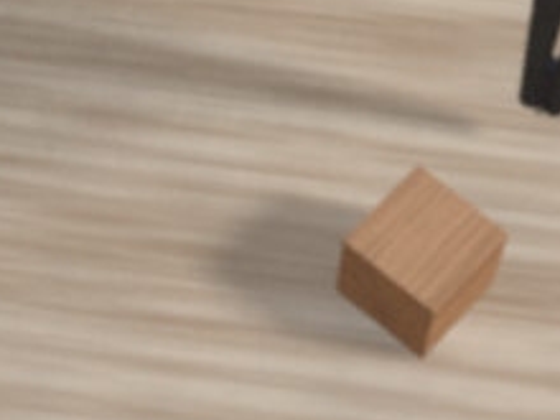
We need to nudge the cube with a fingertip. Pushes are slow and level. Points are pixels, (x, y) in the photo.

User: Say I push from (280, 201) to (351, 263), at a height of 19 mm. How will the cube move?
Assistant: It slides, and turns counterclockwise by about 20° (seen from above).
